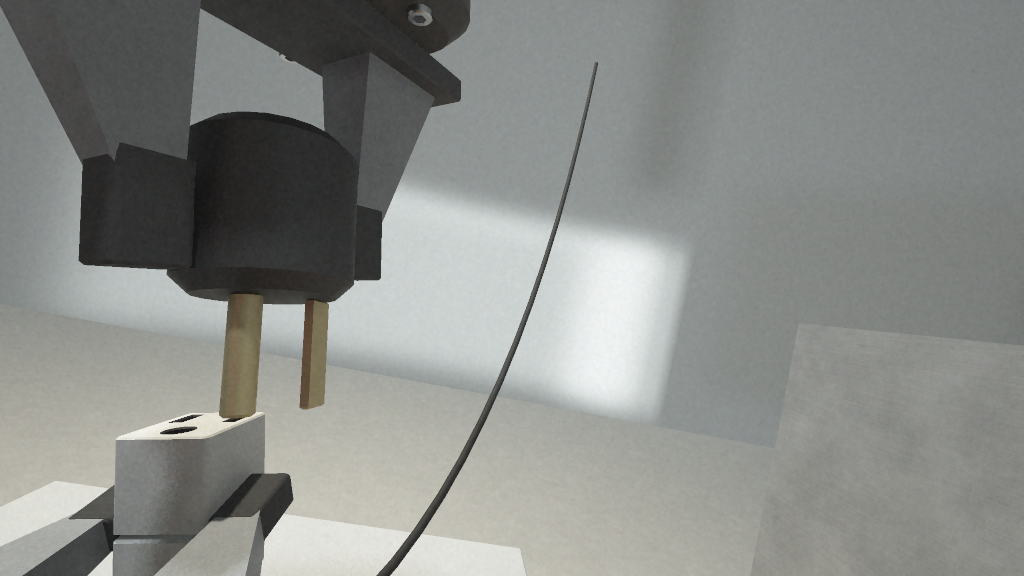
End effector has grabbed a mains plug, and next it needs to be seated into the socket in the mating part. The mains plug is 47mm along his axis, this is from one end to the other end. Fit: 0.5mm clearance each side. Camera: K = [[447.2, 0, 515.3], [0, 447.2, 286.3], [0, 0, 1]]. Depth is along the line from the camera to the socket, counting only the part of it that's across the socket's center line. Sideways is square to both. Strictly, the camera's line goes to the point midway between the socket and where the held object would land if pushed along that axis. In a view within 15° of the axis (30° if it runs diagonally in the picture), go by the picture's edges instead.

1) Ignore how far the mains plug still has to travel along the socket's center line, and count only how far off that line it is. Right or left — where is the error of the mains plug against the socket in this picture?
Right
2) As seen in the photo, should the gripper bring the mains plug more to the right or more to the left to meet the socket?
It should bring it more to the left.
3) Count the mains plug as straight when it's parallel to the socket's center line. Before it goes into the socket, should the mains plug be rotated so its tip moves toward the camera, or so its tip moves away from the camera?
It should be rotated so its tip moves away from the camera.
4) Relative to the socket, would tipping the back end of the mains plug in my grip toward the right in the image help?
No
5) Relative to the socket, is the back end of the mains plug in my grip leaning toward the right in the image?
Yes
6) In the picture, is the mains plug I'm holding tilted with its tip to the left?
Yes
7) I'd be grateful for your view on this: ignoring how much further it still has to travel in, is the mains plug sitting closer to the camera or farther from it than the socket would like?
closer
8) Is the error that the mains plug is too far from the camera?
No
